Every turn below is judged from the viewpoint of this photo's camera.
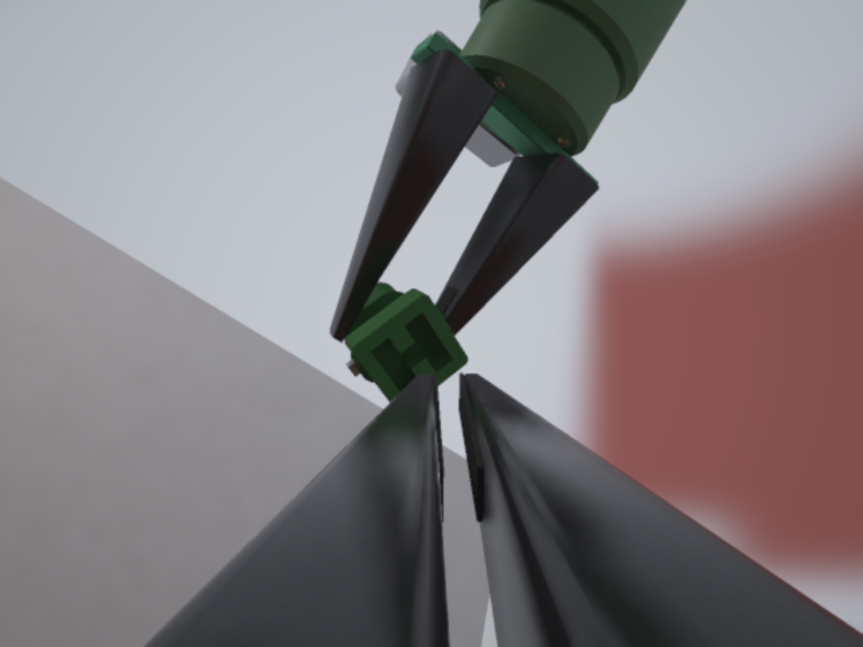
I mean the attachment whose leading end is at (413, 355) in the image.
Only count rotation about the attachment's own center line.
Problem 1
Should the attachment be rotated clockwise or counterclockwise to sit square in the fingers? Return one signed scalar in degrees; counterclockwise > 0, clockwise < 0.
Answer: 24

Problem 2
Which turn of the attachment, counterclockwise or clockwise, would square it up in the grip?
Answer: counterclockwise
